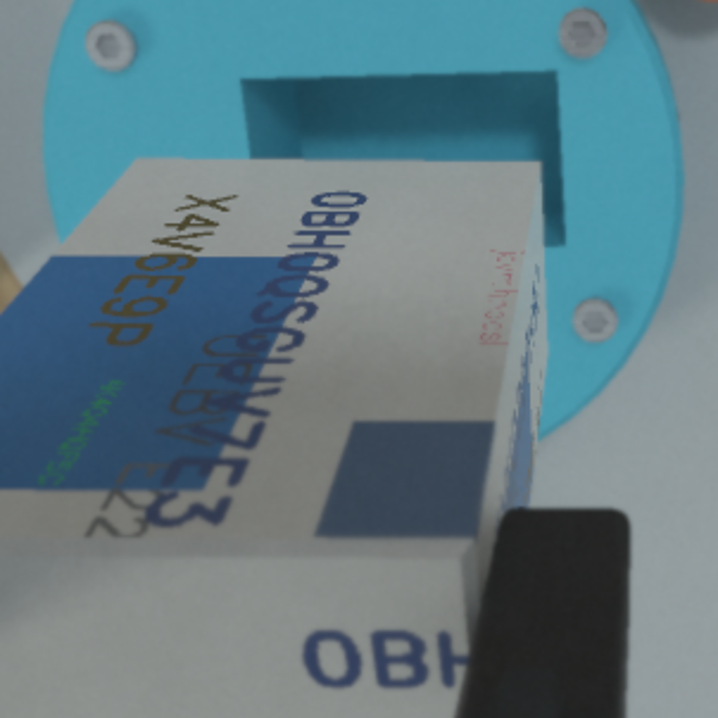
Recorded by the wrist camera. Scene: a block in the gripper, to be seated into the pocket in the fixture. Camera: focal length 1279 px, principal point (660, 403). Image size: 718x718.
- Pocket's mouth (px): (406, 164)
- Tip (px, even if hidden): (353, 257)
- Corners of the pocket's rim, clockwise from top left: (240, 78), (557, 70), (566, 246), (262, 254)
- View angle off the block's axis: 29 degrees
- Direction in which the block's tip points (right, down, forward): [-0.01, -0.54, 0.84]
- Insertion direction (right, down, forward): [0.00, -0.32, 0.95]
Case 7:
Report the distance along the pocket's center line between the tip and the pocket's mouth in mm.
Unclear when looking along the axis: probably 28 to 48 mm. A side view would settle it.
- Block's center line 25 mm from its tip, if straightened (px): (293, 313)
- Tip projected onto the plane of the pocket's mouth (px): (416, 198)
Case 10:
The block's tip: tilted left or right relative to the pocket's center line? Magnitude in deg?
1 degree left
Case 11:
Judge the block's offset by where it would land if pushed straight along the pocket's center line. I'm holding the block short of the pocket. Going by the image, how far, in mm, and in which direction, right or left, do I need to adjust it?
1.0 mm, left
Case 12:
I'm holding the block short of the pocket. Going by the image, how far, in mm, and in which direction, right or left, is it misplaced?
1.0 mm, right
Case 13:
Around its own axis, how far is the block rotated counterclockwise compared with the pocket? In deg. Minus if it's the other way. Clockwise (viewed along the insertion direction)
-2
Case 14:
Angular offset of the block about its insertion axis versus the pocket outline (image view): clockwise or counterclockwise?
clockwise
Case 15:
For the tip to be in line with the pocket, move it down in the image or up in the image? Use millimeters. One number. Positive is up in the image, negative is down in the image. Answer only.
4.8
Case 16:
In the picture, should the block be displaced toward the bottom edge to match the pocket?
No
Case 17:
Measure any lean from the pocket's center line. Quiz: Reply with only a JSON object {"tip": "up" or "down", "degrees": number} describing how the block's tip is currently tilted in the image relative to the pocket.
{"tip": "up", "degrees": 14}
